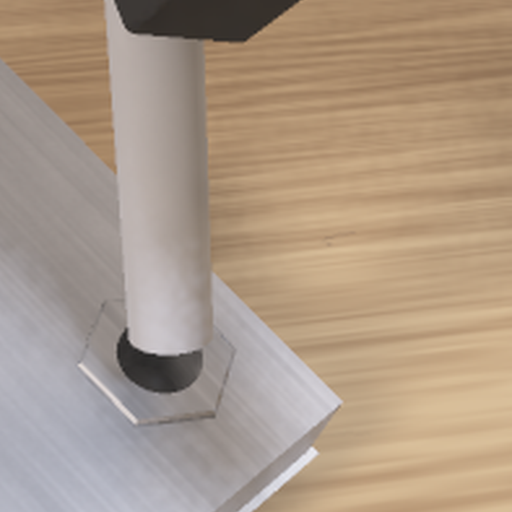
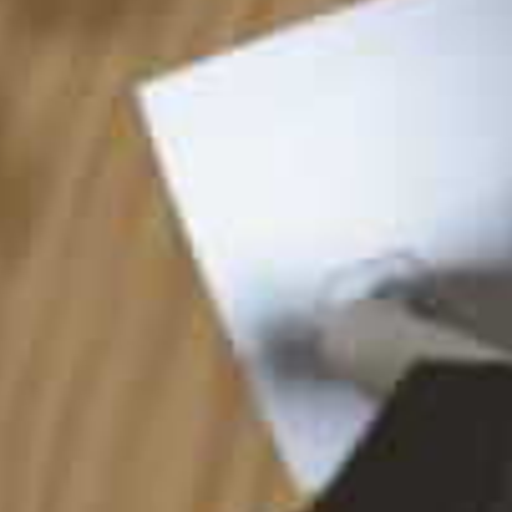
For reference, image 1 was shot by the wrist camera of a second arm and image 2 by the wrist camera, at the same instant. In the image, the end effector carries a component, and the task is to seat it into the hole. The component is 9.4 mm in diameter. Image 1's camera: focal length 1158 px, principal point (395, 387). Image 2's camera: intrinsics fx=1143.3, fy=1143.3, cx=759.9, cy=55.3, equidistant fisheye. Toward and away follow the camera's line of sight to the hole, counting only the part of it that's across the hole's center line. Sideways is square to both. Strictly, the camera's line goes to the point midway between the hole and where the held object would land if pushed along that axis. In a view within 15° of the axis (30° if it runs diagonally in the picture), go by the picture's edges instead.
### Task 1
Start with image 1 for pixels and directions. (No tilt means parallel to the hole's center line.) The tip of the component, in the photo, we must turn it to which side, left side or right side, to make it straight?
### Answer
left

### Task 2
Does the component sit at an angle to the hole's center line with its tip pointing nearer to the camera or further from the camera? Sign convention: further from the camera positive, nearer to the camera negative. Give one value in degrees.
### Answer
-27

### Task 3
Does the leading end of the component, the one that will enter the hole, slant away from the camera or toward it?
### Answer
toward

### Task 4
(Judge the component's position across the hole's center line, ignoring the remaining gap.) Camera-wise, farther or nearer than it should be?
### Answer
Nearer
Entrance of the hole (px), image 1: (160, 355)
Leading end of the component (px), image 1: (171, 335)
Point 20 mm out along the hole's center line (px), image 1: (199, 261)
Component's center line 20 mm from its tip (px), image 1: (162, 164)
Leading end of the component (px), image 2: (359, 340)
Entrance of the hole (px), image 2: (391, 334)
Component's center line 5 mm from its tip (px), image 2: (380, 350)
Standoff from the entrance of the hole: 0.009 m
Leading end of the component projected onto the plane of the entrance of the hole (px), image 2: (371, 320)
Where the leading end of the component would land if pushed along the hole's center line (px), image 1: (154, 374)

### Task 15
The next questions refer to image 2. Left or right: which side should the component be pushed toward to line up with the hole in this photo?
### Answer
right
